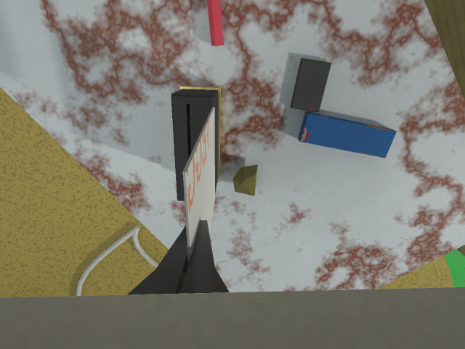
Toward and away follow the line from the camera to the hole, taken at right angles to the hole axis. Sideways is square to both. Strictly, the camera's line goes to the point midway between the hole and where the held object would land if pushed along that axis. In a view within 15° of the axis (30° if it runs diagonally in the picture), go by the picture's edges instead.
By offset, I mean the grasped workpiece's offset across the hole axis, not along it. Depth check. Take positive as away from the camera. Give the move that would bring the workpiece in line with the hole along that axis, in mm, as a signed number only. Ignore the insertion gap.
+10.6
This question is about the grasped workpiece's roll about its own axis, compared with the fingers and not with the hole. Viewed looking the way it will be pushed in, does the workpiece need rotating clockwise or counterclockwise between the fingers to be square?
counterclockwise
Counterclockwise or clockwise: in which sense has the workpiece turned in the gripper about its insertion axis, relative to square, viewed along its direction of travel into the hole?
Clockwise
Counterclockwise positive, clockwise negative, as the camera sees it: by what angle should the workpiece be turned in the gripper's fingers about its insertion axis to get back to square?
3°
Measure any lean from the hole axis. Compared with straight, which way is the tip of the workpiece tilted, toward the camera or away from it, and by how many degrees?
Toward the camera, 2°
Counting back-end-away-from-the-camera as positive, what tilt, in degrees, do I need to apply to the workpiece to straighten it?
-2 degrees
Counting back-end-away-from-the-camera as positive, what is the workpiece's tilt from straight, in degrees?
2 degrees
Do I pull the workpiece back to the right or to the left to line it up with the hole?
left
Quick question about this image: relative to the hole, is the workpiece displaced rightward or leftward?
It's displaced rightward.
